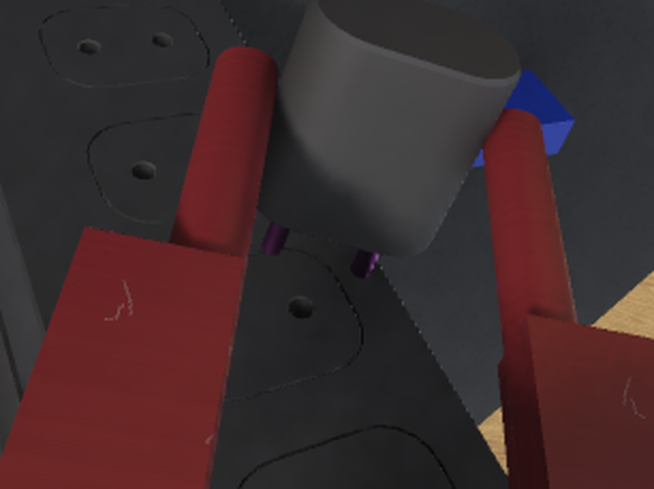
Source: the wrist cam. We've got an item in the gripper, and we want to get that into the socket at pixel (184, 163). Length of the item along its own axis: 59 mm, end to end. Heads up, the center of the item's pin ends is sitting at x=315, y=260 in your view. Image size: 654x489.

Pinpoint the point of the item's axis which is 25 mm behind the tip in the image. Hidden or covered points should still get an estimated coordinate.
x=355, y=171
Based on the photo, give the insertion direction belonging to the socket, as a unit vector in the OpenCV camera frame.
[-0.25, 0.75, 0.61]
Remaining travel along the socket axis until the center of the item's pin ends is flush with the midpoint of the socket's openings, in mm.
7.9 mm
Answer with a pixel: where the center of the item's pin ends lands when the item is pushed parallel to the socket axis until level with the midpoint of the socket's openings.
x=307, y=285
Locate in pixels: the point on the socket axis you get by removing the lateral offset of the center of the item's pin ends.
x=188, y=138
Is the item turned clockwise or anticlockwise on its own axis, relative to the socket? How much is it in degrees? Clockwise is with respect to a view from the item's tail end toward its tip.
Clockwise, 29 degrees
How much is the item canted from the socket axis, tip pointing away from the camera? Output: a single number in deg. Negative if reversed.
-4
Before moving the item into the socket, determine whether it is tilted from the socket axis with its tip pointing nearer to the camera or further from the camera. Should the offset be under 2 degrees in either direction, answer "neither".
Nearer
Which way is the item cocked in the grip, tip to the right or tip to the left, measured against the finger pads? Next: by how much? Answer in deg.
Left, 5 degrees
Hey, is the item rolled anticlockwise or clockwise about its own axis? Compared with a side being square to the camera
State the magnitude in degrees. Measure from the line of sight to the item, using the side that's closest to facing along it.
Anticlockwise, 14 degrees
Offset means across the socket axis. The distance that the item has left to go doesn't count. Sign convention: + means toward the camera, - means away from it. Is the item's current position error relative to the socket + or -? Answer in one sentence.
The error is +.
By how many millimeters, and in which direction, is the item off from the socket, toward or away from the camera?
27.9 mm toward the camera
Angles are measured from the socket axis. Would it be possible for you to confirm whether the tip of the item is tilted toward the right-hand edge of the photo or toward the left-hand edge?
It is tilted toward the left-hand edge.
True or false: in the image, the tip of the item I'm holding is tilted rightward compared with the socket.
False
